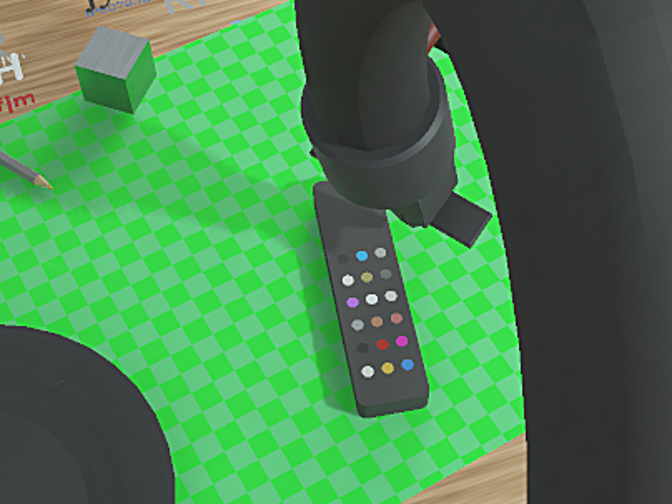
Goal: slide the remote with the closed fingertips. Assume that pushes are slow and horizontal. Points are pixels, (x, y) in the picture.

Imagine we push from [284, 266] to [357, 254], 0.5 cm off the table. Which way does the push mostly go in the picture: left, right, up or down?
right

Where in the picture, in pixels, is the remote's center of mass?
[368, 289]

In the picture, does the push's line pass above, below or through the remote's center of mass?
Above it

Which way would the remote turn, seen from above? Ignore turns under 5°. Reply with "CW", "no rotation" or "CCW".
CW
